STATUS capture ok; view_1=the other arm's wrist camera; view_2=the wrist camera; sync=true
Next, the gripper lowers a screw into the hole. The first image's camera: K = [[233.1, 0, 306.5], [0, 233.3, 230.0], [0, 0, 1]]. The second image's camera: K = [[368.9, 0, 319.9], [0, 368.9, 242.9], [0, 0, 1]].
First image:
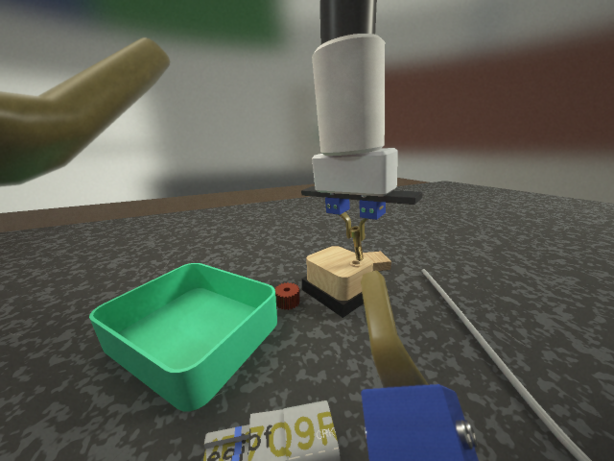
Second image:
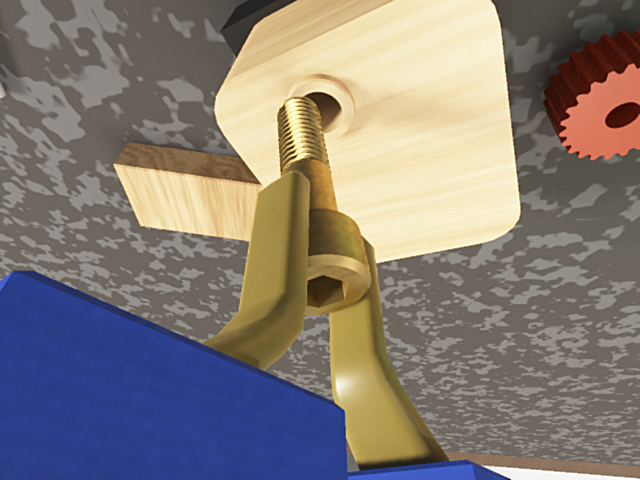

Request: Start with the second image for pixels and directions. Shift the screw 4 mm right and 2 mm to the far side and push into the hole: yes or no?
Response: No. Tilt the screw's back end 11.8° left and 3.3° to the far side, pivoting on its tip. Then make that move, and slide it straight in.
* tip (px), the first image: (359, 259)
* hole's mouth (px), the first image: (355, 262)
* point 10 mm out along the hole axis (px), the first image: (356, 254)
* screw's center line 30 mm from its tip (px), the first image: (356, 235)
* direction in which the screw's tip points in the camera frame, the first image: [0.22, 0.89, 0.39]
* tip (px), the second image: (298, 115)
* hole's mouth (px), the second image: (319, 113)
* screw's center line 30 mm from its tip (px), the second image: (314, 241)
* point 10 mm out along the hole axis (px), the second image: (313, 144)
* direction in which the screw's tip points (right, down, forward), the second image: [-0.11, -0.77, 0.63]
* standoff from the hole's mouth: 5 mm
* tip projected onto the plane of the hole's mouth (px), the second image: (302, 101)
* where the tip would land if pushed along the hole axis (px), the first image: (359, 263)
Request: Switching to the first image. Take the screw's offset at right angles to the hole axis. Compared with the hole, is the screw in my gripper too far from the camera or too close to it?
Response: It's too close to the camera.
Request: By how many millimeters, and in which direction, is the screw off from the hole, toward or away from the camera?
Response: 1 mm toward the camera
